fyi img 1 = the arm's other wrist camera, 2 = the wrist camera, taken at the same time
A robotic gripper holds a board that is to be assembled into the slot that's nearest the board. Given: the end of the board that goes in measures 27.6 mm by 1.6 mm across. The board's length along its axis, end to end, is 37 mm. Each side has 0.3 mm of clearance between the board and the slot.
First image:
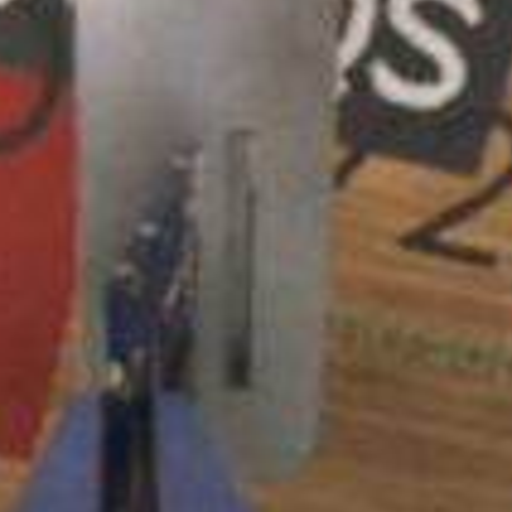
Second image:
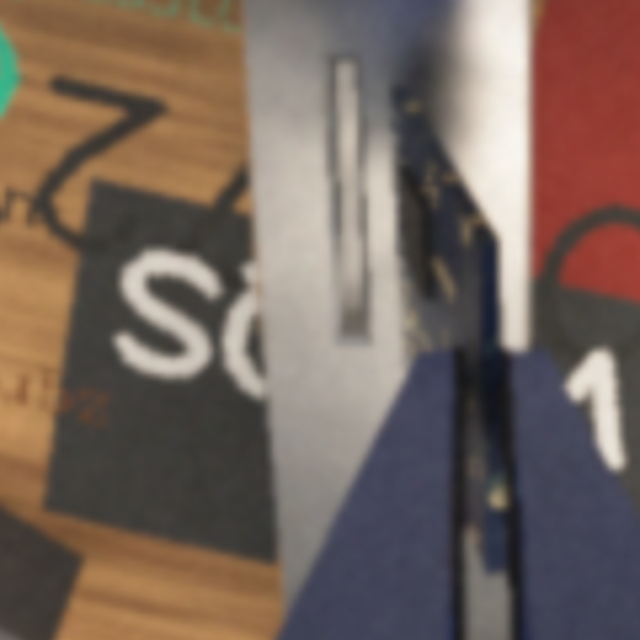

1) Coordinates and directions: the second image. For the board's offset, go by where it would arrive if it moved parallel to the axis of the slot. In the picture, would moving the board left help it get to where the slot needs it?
Yes

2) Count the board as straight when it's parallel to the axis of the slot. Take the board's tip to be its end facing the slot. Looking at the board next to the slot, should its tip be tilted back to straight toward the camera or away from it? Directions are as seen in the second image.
Its tip should be tilted back toward the camera.

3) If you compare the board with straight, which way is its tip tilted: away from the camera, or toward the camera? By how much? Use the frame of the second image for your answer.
Away from the camera, 3 degrees

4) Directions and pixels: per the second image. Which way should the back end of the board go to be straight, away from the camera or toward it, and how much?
Away from the camera, 3 degrees.

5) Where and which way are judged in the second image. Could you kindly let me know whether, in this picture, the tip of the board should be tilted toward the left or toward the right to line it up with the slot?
The tip should be tilted toward the right.

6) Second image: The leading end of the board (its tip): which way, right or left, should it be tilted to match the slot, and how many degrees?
Right, 12°

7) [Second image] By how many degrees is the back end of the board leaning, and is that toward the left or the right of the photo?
12°, toward the right.
